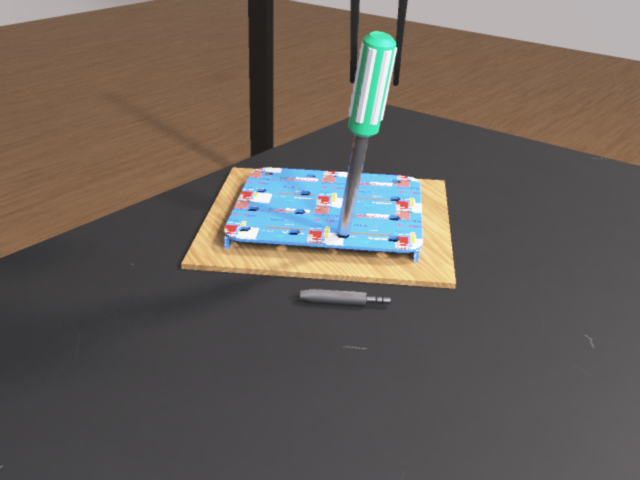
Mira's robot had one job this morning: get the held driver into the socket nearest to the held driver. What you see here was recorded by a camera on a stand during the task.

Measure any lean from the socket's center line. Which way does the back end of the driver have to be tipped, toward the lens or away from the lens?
Away from the lens
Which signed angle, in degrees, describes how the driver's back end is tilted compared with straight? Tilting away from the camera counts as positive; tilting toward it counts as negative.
-6.7°
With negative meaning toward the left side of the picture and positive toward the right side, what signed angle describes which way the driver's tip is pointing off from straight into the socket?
-6.9°
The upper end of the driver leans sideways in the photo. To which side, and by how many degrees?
Right, 6.9°
